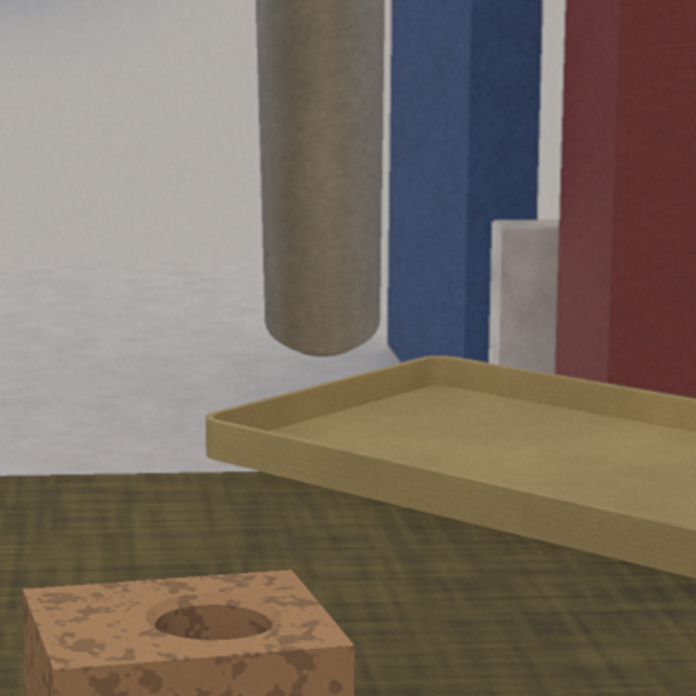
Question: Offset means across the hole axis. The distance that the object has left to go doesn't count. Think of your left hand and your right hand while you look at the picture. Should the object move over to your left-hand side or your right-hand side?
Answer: It should move over to the left-hand side.

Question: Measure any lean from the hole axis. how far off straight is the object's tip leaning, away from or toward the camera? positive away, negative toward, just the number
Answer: +26°

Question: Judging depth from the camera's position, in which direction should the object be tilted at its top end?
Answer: Away from the camera's position

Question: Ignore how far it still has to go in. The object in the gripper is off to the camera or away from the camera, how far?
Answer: To the camera, 6.3 mm.
